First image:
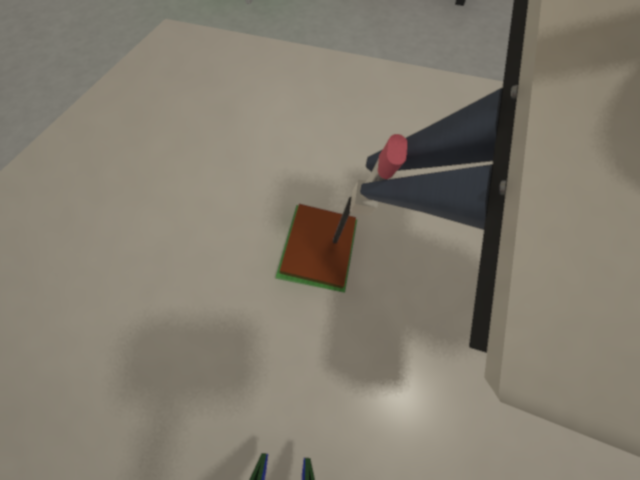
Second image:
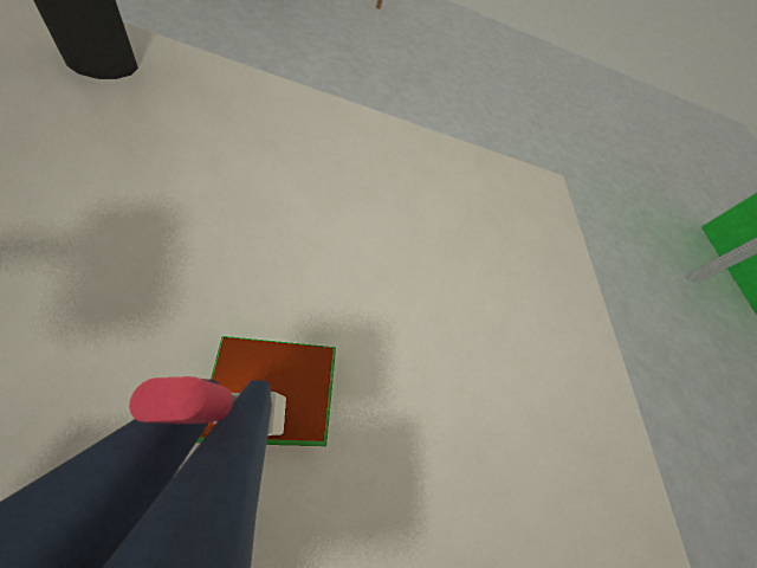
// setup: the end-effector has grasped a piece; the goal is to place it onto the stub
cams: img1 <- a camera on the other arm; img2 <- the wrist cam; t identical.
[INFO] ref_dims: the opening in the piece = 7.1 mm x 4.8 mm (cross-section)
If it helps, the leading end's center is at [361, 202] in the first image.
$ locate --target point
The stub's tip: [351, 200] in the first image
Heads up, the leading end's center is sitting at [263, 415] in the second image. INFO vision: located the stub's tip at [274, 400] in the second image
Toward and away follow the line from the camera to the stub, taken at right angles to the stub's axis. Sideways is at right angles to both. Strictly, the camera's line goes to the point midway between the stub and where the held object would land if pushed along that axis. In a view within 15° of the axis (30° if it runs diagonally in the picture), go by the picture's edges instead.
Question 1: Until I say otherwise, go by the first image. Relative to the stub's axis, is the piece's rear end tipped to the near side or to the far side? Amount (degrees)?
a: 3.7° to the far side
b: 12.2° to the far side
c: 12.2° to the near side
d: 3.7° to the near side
c
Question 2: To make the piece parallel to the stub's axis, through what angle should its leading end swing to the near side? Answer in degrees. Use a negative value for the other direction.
+12.2
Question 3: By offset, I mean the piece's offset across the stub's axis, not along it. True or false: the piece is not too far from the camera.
True
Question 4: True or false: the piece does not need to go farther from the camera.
False
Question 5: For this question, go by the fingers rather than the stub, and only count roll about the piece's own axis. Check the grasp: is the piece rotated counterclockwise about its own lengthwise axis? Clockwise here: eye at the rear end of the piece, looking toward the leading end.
Yes
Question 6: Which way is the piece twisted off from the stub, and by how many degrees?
Counterclockwise, 4.5°
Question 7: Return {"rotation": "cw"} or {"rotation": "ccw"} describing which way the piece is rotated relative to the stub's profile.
{"rotation": "ccw"}
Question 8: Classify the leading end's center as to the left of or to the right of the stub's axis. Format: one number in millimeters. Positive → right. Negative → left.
+6
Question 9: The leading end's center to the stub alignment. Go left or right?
Left
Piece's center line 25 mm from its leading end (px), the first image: [371, 187]
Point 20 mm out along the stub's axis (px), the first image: [359, 181]
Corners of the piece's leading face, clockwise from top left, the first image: [352, 189], [372, 193], [370, 216], [349, 212]
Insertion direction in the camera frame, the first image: [-0.10, 0.42, 0.90]
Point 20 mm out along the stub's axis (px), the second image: [273, 394]
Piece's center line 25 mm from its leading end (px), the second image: [241, 411]
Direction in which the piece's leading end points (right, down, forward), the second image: [-0.05, 0.44, 0.90]
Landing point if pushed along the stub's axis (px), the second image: [264, 416]
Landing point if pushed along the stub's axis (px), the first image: [360, 205]
